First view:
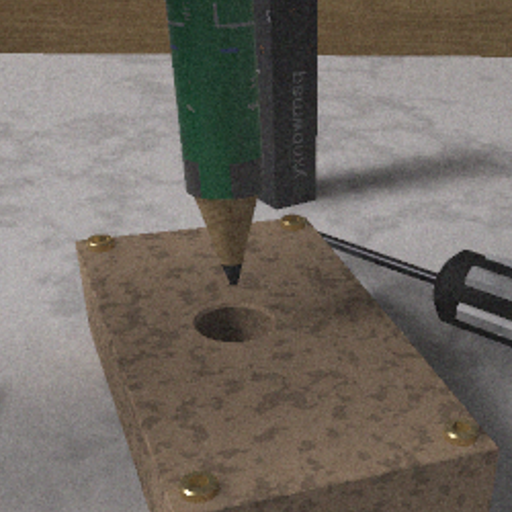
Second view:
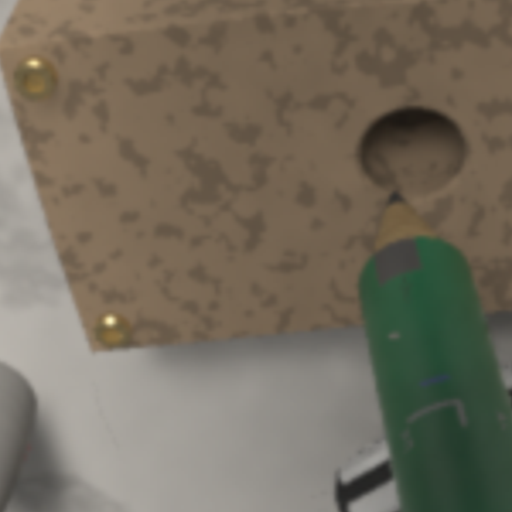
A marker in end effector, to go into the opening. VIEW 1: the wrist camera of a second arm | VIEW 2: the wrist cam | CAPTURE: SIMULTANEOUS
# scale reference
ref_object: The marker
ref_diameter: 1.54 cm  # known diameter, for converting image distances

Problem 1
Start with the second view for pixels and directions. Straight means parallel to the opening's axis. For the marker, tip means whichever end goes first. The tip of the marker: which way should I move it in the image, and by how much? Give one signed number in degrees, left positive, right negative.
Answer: -6°
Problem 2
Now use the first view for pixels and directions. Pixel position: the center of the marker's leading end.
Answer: (233, 284)
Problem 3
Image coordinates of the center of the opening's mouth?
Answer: (234, 321)
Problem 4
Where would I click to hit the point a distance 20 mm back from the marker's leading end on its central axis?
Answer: (225, 188)
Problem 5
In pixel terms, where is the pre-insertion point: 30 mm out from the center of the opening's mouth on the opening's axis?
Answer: (227, 187)
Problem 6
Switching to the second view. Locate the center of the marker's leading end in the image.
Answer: (394, 195)
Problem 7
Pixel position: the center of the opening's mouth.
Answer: (413, 155)
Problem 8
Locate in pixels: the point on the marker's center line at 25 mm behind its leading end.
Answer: (420, 307)
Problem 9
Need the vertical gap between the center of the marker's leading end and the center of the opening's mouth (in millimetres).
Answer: 10.4 mm
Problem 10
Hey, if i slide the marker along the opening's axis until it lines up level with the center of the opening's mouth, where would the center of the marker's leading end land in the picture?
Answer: (393, 155)
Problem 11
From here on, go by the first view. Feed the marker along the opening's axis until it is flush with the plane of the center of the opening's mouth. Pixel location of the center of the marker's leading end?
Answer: (236, 328)
